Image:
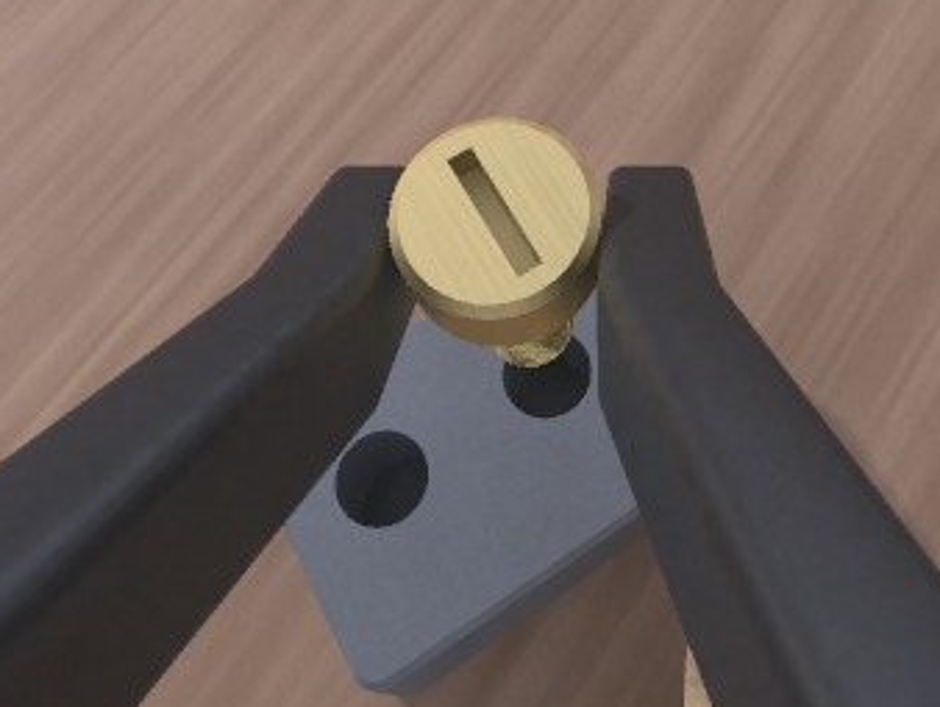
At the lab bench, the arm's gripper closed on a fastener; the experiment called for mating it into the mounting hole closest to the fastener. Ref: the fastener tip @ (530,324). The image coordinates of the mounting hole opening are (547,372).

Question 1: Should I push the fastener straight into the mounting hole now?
Yes. It's lined up and straight, so slide it straight in.
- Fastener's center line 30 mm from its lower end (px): (501,234)
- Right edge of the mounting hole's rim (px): (591,372)
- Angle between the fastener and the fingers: 47 degrees
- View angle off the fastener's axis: 17 degrees
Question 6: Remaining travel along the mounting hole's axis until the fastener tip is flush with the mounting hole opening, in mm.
Unclear when looking along the axis: about 18 to 36 mm. A look from the side would help.
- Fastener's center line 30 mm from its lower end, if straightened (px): (500,233)
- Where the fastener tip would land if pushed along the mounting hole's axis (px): (546,371)
